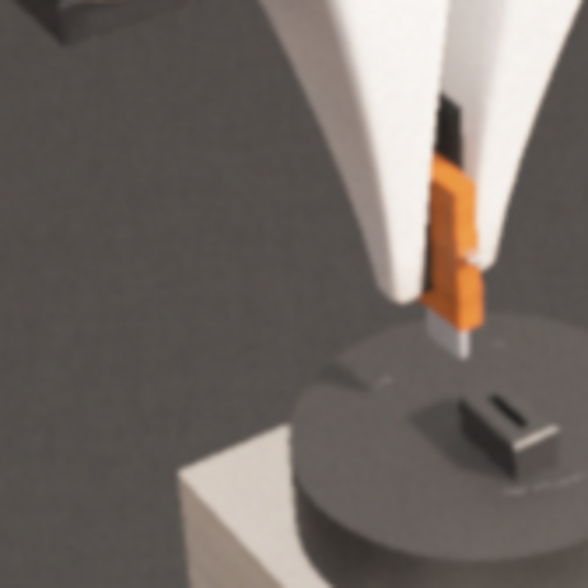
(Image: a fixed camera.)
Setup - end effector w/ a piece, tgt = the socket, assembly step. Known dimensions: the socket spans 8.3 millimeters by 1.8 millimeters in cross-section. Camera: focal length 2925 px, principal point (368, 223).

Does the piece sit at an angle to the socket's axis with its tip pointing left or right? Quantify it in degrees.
0°
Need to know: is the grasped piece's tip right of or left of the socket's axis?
Left
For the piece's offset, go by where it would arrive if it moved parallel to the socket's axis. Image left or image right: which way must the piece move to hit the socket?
Image right
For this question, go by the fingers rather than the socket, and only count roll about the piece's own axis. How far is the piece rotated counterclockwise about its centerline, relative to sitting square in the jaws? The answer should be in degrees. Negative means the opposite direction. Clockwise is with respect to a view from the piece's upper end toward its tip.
+4
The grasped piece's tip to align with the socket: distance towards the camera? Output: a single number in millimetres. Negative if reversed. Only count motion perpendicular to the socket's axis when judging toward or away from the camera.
+10.0
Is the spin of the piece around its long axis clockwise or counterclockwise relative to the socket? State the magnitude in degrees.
4° counterclockwise
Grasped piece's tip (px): (447, 344)
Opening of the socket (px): (507, 411)
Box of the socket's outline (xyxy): [487, 394, 528, 428]
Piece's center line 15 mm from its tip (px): (443, 256)
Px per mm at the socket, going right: 7.4
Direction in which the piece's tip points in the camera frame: [0.05, 0.81, 0.58]
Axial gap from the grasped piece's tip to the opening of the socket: 3.9 mm
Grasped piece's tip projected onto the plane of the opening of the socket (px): (448, 366)
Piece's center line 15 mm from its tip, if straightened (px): (443, 256)
